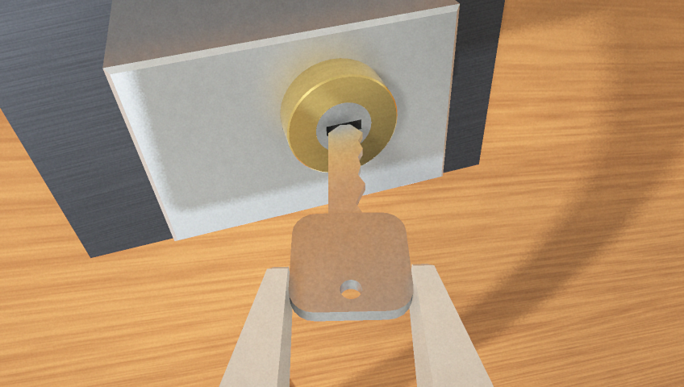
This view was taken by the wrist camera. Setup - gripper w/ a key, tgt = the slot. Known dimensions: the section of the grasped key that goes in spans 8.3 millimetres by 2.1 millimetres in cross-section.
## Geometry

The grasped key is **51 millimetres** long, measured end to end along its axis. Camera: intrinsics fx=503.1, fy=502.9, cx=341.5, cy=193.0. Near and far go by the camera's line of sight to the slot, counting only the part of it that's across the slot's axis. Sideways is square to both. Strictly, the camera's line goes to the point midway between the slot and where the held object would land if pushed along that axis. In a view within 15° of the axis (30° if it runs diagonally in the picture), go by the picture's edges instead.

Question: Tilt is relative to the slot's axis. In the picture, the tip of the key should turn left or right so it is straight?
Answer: left

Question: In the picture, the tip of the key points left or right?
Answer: right

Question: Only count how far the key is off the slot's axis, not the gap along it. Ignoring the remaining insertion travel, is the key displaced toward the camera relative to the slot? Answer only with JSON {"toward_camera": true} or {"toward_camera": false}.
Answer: {"toward_camera": true}
